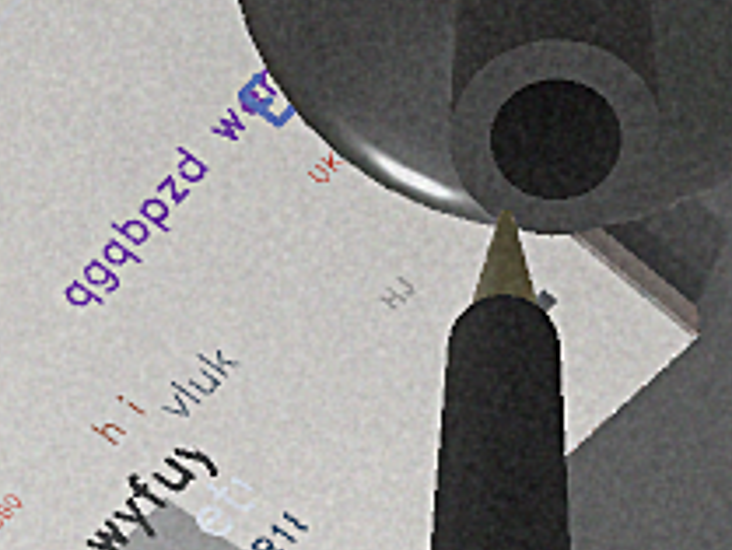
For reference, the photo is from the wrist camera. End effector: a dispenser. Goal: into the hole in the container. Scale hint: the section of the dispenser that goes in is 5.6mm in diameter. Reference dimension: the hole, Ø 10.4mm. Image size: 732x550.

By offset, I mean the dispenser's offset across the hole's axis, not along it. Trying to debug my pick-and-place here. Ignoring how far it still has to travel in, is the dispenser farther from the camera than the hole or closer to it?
Closer
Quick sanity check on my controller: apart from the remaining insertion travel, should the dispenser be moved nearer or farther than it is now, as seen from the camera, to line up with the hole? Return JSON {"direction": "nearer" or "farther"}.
{"direction": "farther"}
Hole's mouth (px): (556, 140)
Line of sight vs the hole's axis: 27°
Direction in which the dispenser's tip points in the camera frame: [-0.01, -0.46, 0.89]
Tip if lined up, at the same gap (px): (558, 227)
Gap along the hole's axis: 13.6 mm
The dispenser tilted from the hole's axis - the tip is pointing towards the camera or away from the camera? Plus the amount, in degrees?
15° away
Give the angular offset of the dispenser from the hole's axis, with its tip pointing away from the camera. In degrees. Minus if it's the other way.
15
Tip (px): (506, 216)
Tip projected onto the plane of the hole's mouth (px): (506, 130)
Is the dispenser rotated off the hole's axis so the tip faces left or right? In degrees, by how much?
0°
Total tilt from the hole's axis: 15°
